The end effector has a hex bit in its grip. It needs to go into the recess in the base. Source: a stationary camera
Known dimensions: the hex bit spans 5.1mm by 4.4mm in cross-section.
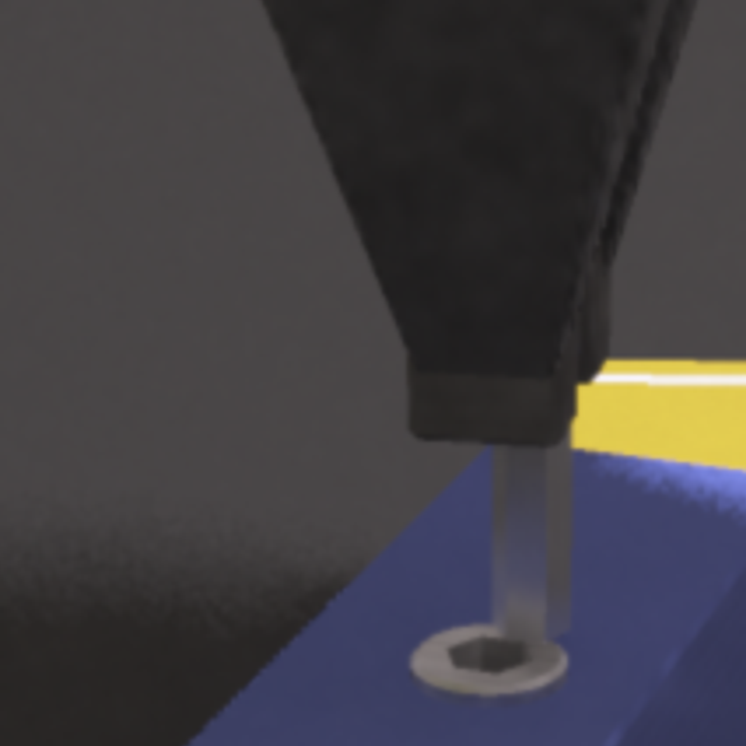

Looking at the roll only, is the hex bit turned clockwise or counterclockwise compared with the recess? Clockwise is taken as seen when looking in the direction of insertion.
Counterclockwise

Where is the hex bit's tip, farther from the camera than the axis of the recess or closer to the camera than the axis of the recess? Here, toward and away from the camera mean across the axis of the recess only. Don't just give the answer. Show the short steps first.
Lower end at (531, 630), recess at (489, 654)
Gap along the axis ≈ 0.3 mm
Pushed straight in, it lands at (531, 633)
Its miss has a component of 20.8 px farther from the camera
Scale that way ≈ 6.59 px/mm
Offset = 20.8 / 6.59 = 3.2 mm
Final answer: Farther

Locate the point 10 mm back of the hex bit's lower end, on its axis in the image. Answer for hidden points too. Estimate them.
(532, 489)

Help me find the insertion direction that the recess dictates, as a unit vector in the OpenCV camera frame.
[-0.03, 0.91, 0.42]

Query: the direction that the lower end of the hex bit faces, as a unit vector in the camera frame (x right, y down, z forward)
[-0.04, 0.88, 0.47]

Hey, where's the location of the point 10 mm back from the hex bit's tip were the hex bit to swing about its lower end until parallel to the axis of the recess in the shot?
(531, 486)

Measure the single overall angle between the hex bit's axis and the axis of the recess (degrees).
3
